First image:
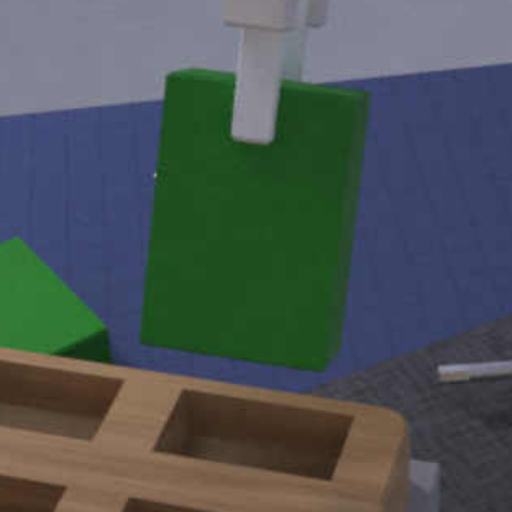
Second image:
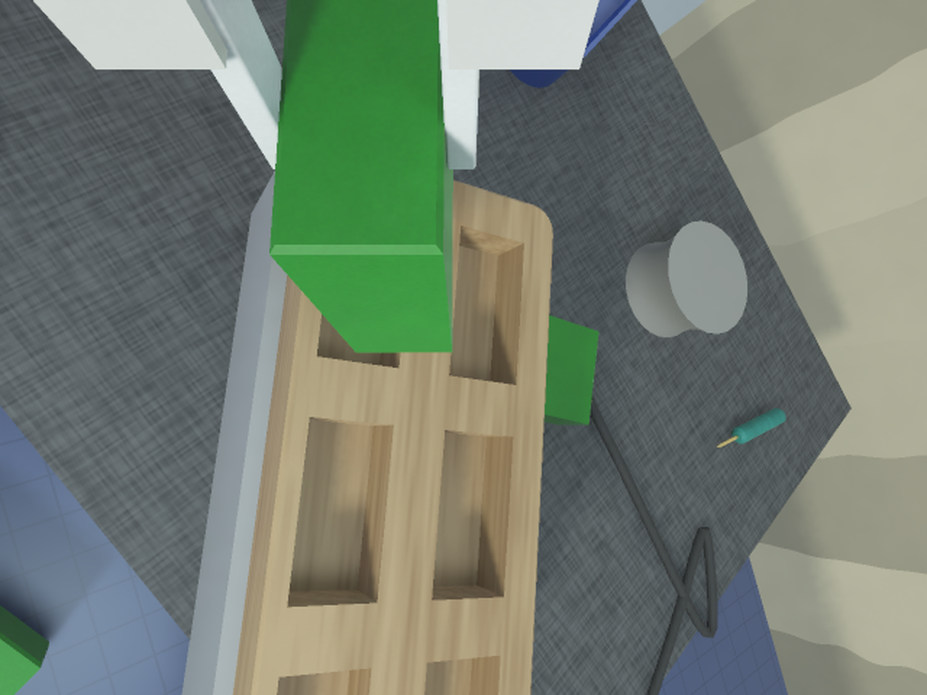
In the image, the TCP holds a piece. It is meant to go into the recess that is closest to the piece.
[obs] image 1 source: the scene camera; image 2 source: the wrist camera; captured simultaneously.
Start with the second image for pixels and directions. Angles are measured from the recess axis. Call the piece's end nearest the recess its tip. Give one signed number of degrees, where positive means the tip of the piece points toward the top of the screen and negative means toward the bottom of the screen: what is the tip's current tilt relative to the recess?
-4

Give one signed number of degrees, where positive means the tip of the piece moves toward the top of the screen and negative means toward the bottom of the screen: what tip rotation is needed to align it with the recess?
4

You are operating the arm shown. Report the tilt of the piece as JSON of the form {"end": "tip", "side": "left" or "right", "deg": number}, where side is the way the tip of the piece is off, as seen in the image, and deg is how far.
{"end": "tip", "side": "right", "deg": 28}

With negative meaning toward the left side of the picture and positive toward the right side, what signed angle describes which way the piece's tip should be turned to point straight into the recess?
-28°

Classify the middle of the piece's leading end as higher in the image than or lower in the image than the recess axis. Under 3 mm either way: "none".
none

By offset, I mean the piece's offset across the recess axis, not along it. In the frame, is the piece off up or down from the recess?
down

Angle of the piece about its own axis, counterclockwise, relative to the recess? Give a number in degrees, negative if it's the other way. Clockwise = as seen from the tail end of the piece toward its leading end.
4

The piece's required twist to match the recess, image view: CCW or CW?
CW
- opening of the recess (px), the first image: (254, 433)
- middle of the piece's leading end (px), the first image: (241, 349)
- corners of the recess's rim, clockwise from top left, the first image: (182, 388), (355, 415), (331, 481), (151, 451)
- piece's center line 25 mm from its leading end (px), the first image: (252, 252)
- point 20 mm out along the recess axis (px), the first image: (249, 376)
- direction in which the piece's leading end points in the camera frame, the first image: [-0.12, 0.98, 0.14]
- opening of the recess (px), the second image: (367, 280)
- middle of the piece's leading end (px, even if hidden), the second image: (406, 260)
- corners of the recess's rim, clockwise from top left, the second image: (336, 191), (413, 212), (399, 368), (316, 356)
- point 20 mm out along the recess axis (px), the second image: (394, 263)
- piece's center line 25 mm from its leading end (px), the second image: (395, 219)
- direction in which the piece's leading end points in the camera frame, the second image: [0.00, 0.20, 0.98]
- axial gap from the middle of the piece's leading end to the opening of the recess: 28.6 mm
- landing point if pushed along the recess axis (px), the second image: (367, 285)
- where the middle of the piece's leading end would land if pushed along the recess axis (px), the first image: (248, 432)
